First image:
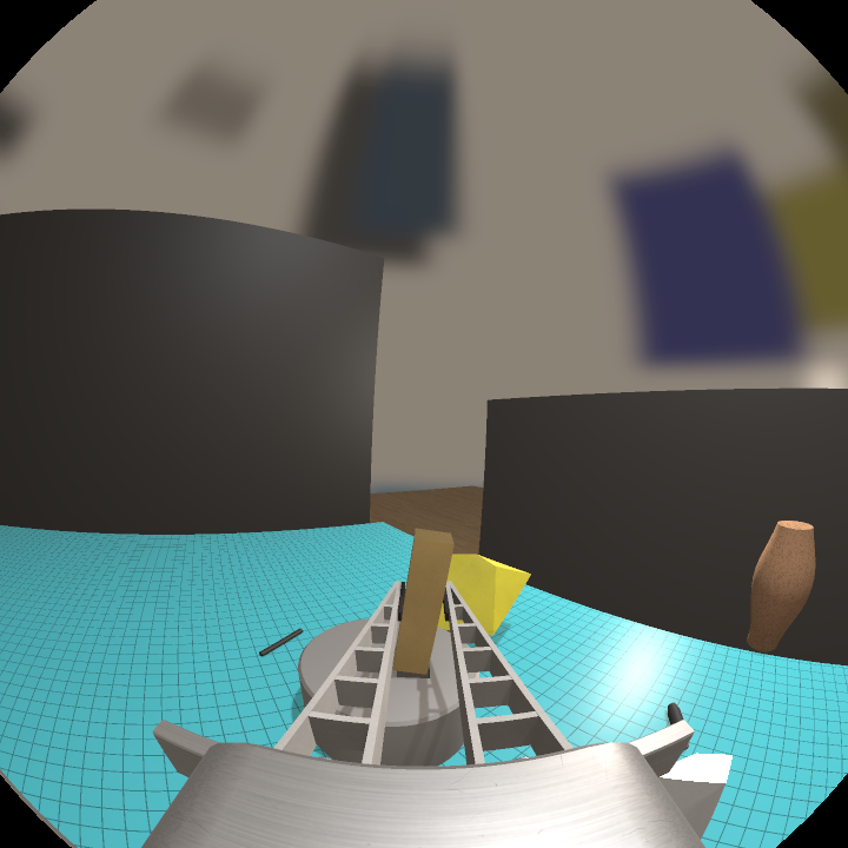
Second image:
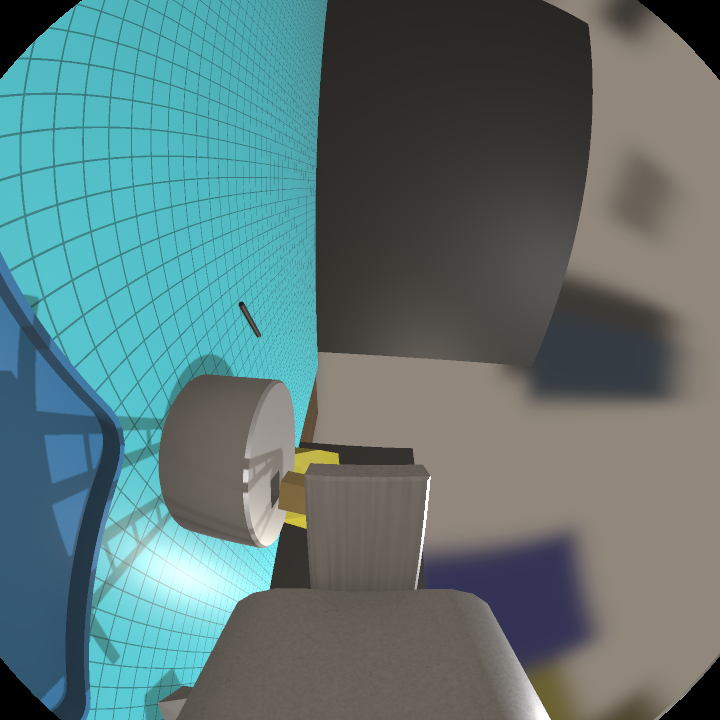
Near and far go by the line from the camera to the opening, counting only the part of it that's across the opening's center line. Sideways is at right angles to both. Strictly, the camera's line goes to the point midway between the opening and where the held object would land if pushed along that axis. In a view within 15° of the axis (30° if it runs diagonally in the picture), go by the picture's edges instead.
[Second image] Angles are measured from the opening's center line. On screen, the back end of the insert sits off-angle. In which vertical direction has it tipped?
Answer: Down

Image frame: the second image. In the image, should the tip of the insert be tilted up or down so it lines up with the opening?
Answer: down

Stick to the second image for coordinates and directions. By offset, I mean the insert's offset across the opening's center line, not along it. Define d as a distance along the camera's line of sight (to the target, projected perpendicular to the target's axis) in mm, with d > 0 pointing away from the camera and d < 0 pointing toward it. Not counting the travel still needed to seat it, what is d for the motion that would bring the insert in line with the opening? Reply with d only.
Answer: 2.3

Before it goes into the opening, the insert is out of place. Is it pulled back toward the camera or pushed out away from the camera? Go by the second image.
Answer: Pulled back

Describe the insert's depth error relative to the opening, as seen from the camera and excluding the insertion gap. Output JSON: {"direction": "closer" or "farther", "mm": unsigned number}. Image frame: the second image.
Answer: {"direction": "closer", "mm": 2.3}
